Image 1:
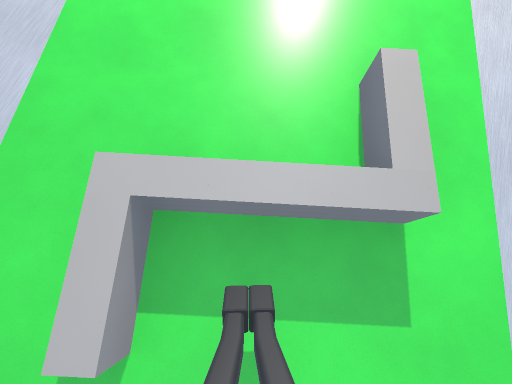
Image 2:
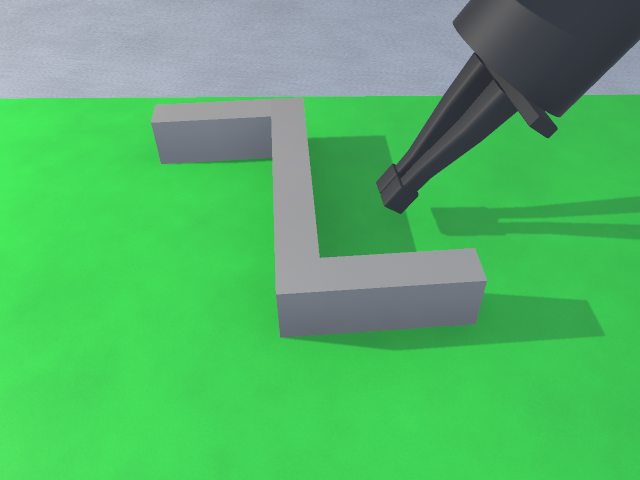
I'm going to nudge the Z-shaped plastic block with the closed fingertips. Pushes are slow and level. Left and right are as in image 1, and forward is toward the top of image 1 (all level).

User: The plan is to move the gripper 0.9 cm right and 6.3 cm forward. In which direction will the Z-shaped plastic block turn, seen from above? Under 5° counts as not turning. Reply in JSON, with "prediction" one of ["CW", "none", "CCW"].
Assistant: {"prediction": "none"}

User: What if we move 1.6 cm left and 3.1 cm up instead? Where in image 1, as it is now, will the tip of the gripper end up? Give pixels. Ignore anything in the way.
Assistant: (202, 305)

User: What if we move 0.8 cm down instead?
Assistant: (248, 294)

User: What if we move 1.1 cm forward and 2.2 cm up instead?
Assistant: (248, 272)
